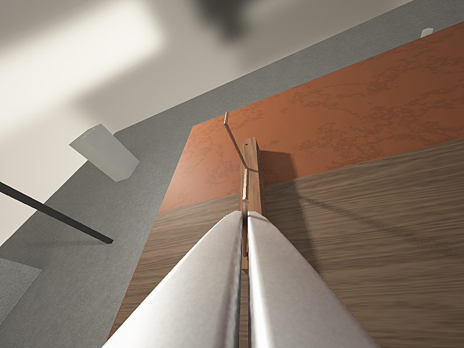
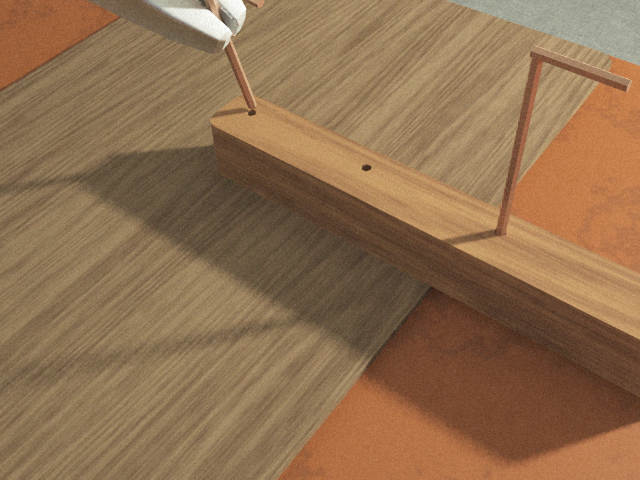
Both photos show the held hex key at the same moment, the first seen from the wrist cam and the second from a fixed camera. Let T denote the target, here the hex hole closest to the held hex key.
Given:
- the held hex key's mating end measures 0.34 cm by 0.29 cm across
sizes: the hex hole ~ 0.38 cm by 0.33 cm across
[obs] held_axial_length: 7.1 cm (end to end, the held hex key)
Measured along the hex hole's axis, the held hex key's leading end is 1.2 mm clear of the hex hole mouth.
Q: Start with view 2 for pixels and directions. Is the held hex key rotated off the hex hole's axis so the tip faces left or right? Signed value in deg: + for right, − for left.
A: 10
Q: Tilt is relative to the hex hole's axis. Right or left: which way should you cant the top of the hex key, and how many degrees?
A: Right, 10 degrees
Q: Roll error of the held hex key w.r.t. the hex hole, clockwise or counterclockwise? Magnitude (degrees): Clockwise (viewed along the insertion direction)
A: Hard to tell from this view: probably between 38 degrees clockwise and 4 degrees counterclockwise. I'd look again from closer, or from another side.
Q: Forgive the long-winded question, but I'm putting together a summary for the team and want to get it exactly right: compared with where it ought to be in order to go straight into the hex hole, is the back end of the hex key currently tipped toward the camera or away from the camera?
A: Toward
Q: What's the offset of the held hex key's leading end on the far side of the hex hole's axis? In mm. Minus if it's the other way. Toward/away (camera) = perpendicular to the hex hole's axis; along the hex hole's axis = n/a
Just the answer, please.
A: 2
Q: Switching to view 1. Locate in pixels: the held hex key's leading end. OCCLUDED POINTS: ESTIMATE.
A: [244, 255]
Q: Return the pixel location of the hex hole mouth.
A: [247, 254]
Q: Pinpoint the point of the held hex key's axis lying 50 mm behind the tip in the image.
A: [245, 219]
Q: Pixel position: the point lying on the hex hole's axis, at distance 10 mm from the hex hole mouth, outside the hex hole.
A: [243, 249]
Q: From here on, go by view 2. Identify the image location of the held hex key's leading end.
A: [252, 106]
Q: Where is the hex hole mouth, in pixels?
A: [251, 112]
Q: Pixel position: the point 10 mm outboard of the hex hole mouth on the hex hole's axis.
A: [249, 90]
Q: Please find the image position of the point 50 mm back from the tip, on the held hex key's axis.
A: [216, 15]
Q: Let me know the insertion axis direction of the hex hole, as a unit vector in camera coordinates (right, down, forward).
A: [0.02, 0.69, 0.73]
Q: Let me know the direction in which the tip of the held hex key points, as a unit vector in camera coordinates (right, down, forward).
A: [0.17, 0.42, 0.89]
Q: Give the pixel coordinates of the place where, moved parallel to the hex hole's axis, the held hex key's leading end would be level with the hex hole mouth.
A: [252, 108]
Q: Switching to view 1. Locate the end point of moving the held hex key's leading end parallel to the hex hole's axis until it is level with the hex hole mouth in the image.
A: [245, 255]
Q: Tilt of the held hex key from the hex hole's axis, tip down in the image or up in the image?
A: down
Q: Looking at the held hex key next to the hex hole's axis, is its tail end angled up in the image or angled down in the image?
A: up
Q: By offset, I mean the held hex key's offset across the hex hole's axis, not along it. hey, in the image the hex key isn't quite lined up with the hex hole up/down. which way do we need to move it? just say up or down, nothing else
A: up
